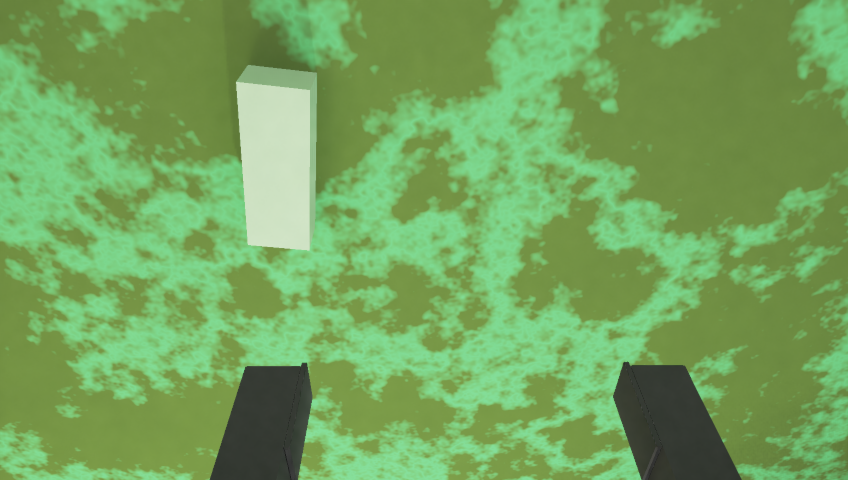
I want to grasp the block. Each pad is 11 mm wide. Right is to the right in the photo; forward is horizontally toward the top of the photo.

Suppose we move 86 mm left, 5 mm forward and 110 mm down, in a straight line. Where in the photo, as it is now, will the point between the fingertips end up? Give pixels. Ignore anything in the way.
(202, 130)

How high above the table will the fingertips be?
9 mm

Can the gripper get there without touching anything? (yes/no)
no

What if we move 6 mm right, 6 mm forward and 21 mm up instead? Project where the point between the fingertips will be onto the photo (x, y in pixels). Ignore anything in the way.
(509, 449)

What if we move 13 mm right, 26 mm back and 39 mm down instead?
(496, 334)

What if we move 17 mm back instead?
(461, 431)

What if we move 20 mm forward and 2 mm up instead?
(469, 314)
